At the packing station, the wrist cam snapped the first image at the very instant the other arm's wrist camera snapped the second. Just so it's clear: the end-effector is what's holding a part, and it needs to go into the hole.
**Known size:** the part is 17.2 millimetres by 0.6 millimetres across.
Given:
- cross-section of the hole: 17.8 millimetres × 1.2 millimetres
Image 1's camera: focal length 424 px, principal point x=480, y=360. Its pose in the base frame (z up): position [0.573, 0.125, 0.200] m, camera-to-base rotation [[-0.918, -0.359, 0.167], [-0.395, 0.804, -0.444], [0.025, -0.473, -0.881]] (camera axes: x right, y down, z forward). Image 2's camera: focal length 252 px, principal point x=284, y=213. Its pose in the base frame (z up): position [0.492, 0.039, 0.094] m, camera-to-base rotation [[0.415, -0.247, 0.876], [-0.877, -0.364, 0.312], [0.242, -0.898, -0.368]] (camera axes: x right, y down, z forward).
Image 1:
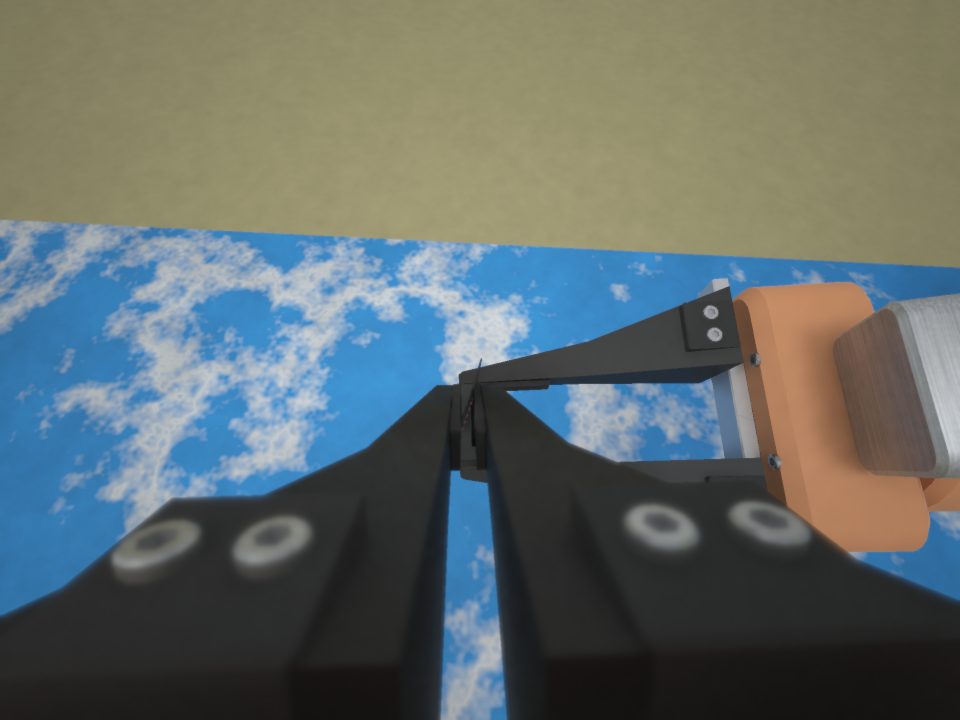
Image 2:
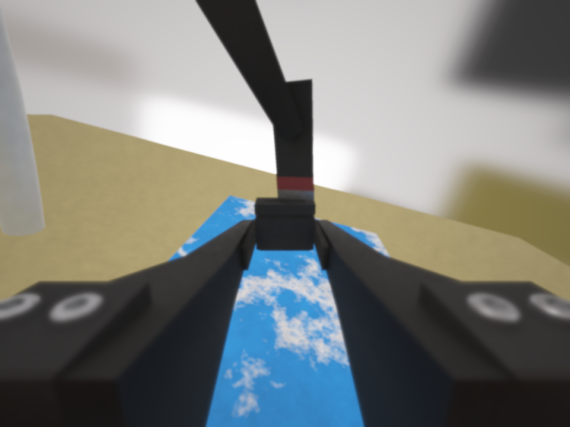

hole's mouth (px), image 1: x=472, y=420
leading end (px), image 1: x=469, y=406
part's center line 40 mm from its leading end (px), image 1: x=470, y=394
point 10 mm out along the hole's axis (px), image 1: x=473, y=417
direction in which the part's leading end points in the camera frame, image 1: [-0.03, 0.19, 0.98]
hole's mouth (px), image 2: x=285, y=200
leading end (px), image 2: x=295, y=198
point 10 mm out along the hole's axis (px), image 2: x=285, y=178
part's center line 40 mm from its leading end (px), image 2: x=291, y=102
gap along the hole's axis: 0.6 mm
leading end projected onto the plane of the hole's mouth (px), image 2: x=295, y=199
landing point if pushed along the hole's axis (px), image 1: x=469, y=406
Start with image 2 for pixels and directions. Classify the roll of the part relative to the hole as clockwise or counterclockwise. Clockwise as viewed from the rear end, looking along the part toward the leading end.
clockwise
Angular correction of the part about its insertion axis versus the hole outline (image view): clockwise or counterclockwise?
counterclockwise
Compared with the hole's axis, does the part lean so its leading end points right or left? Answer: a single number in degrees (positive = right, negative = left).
3
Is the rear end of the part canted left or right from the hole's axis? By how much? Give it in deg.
left, 3°
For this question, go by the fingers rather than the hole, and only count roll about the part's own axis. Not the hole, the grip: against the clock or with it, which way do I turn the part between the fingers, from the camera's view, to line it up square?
against
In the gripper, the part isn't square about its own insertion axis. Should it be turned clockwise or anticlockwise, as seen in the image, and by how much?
anticlockwise, 19°
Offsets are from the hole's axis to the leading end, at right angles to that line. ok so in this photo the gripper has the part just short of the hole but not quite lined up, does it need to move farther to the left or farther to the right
farther to the left
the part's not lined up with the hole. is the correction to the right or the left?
to the left
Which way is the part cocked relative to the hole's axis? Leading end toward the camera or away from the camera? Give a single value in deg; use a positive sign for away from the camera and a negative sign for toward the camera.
0
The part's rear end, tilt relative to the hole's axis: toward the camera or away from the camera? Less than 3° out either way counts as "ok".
ok
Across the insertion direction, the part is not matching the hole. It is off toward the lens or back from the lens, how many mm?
Back from the lens, 1.2 mm.
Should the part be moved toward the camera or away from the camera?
toward the camera
